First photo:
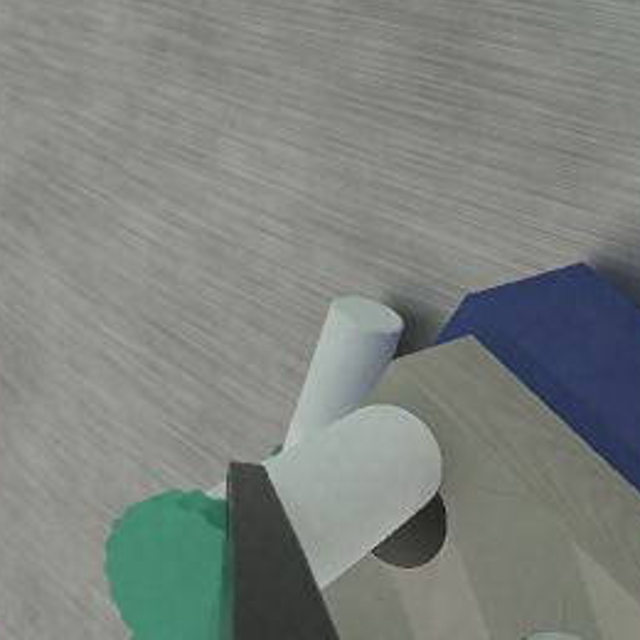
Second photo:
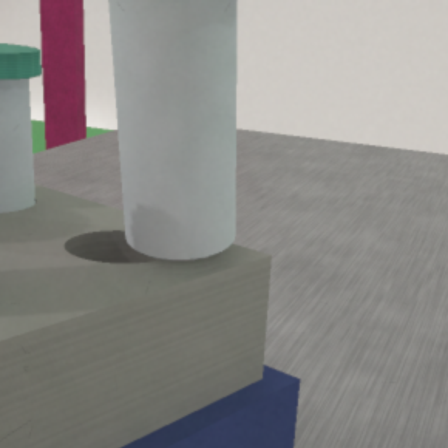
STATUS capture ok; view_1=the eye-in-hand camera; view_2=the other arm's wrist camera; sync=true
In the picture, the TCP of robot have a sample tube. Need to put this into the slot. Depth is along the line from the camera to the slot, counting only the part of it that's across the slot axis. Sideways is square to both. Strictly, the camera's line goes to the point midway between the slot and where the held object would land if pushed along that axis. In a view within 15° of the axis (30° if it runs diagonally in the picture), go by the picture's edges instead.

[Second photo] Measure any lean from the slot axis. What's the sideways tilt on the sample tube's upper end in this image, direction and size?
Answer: Left, 3°
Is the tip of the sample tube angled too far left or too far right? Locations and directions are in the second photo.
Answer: Too far right
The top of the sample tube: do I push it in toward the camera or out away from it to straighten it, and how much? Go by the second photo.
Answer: Out away from the camera, 9 degrees
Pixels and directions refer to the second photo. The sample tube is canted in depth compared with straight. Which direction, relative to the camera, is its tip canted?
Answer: Away from the camera
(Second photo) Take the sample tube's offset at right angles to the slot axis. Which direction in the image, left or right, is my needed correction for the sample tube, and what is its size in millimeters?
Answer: Left, 14.3 mm
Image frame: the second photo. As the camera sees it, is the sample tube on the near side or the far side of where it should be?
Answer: the near side
